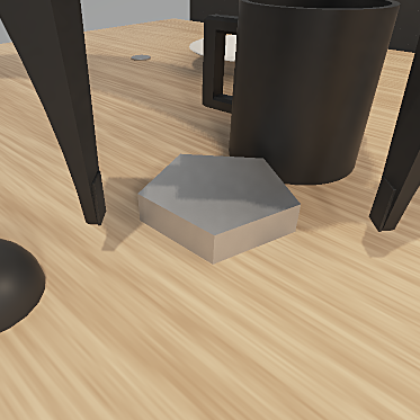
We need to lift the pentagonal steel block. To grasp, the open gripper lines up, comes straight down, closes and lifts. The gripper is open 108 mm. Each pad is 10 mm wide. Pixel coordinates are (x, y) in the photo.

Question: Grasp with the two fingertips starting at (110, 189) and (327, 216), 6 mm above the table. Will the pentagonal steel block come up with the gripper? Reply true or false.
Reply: true
